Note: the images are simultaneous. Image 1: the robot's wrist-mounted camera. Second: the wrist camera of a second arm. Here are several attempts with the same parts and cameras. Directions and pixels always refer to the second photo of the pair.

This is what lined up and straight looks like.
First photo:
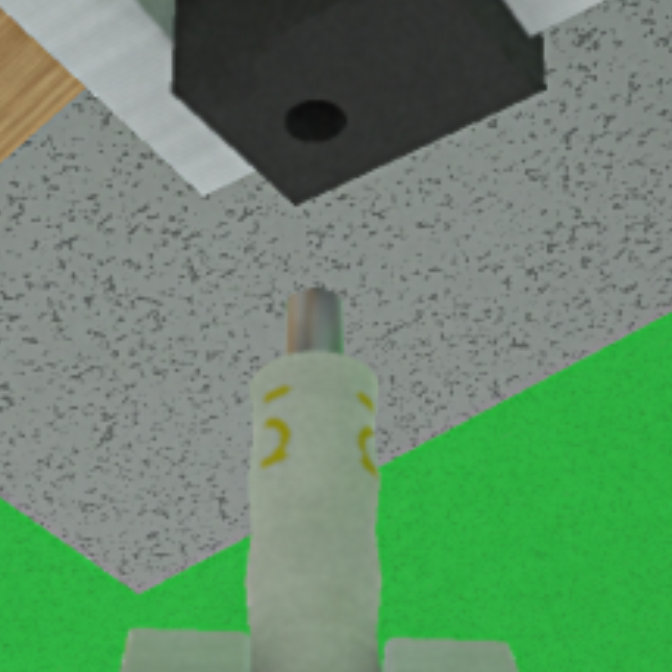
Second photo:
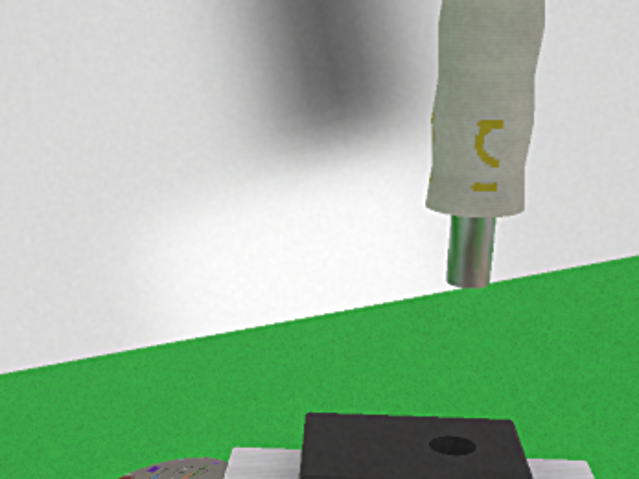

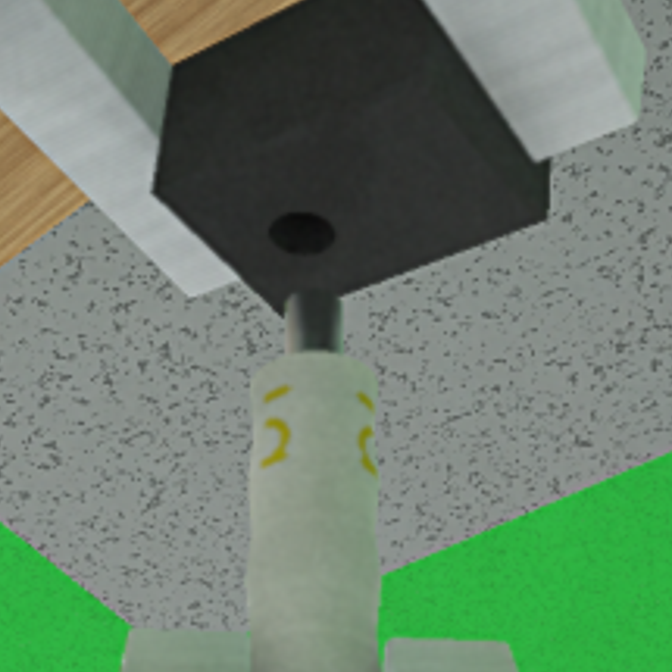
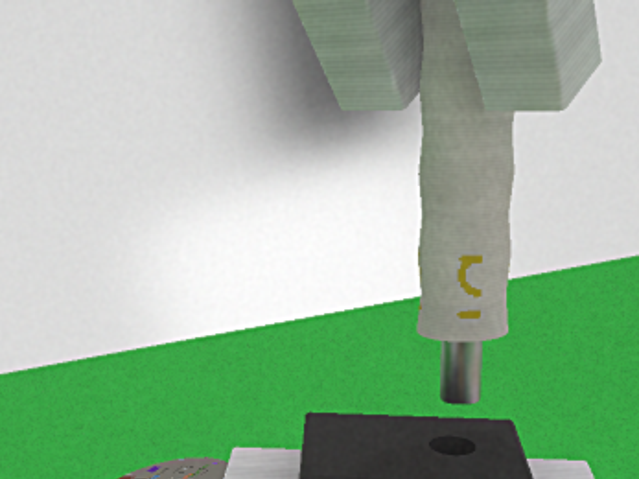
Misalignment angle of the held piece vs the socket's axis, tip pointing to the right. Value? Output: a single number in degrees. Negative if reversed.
4
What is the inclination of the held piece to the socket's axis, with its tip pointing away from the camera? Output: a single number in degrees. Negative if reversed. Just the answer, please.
-4
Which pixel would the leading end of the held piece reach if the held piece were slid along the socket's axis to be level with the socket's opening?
(457, 432)
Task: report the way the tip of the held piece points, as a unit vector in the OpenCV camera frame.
[0.04, 0.94, 0.34]
